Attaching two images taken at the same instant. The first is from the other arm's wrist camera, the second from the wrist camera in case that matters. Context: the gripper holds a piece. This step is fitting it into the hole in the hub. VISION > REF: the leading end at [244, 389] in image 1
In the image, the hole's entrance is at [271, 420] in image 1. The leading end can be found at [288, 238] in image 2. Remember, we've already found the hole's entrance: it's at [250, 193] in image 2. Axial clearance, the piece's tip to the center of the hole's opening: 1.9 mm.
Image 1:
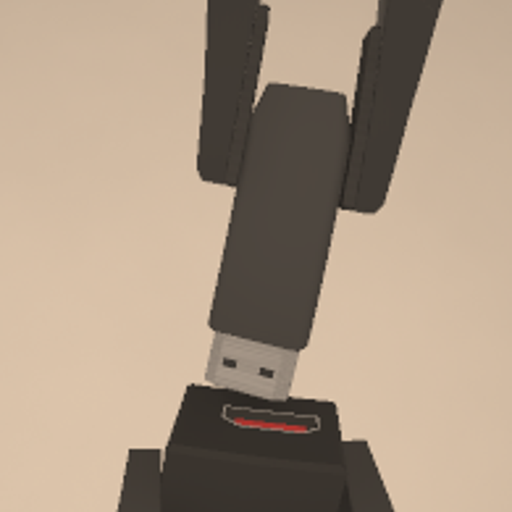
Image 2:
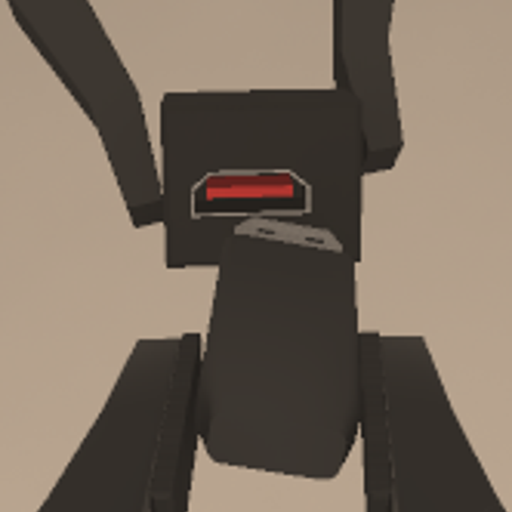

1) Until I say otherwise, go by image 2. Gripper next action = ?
Swing the piece's rear end 5° right and 10° toward the top of the picture, pivoting on its leading end. Turn it 11° counterclockwise, as seen from its rear end. Shift the piece 5 mm left and 6 mm toward the top of the picture. Then guide it straight in.
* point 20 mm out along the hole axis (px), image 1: [291, 301]
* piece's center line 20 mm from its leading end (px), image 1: [272, 271]
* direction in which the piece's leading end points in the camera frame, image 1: [-0.20, 0.98, -0.02]
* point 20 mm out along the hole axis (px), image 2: [255, 226]
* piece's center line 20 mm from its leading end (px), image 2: [284, 307]
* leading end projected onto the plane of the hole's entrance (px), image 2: [287, 235]
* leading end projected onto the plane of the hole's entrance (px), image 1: [243, 399]
